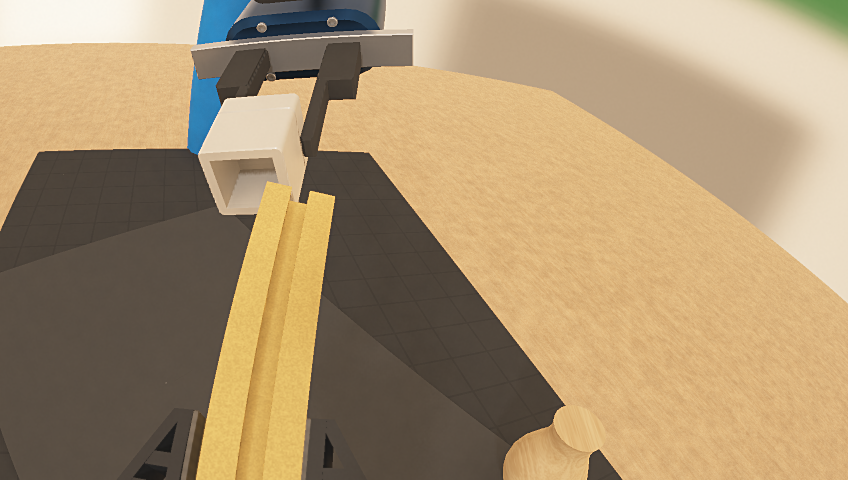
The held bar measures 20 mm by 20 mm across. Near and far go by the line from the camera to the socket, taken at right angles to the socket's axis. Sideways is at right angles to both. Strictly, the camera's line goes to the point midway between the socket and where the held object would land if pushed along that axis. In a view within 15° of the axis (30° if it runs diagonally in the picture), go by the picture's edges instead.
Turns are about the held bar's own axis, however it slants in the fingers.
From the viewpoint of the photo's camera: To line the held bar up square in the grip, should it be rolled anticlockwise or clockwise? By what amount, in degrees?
Anticlockwise, 18.7°
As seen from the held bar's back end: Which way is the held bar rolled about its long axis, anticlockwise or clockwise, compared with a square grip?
Clockwise
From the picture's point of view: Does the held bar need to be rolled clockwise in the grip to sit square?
No
